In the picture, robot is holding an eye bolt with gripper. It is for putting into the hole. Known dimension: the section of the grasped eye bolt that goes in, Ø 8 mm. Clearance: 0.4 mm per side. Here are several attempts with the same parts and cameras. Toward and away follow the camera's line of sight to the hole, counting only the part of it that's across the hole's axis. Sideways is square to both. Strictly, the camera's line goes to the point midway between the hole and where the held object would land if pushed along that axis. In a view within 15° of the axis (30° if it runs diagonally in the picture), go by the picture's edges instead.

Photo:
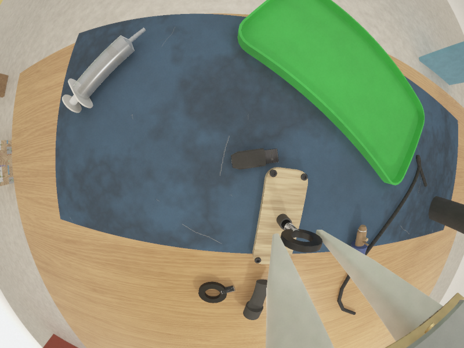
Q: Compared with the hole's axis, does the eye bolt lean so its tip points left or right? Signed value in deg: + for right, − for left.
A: -4
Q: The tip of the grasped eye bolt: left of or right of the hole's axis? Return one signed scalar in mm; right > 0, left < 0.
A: 0.2
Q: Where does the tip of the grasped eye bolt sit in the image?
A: (288, 226)
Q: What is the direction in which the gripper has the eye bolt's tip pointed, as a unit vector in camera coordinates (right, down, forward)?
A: [-0.11, -0.12, 0.99]
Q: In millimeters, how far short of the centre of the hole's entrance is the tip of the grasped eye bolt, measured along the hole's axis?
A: 6.2 mm

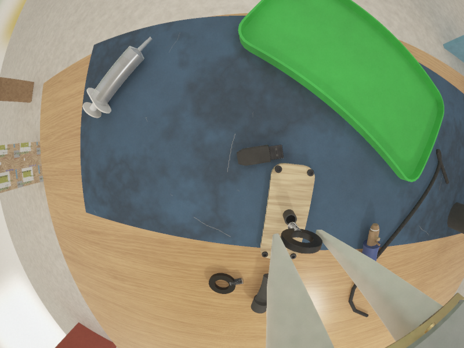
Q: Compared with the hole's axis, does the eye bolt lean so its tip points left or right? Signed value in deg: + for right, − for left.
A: -6
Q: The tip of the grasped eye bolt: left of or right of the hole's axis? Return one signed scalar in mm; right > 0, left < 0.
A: -1.3
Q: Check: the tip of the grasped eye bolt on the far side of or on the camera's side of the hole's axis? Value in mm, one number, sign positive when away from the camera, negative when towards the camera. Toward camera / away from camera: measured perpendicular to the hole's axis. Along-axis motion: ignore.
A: 2.3
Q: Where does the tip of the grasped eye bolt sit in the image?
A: (291, 225)
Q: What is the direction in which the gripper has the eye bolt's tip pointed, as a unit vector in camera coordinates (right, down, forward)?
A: [0.01, -0.15, 0.99]
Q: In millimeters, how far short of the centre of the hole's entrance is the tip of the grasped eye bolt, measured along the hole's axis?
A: 7.3 mm

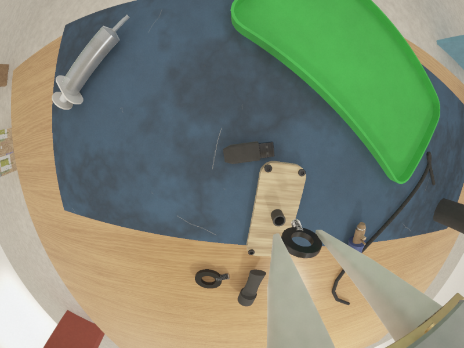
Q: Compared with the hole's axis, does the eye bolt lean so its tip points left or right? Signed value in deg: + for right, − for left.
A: 6
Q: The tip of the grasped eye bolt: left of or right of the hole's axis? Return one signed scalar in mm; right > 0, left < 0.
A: 11.9
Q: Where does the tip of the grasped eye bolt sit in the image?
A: (295, 222)
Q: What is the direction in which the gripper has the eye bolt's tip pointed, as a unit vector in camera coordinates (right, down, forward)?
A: [0.11, -0.33, 0.94]
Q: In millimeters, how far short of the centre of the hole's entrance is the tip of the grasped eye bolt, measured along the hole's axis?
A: 4.4 mm
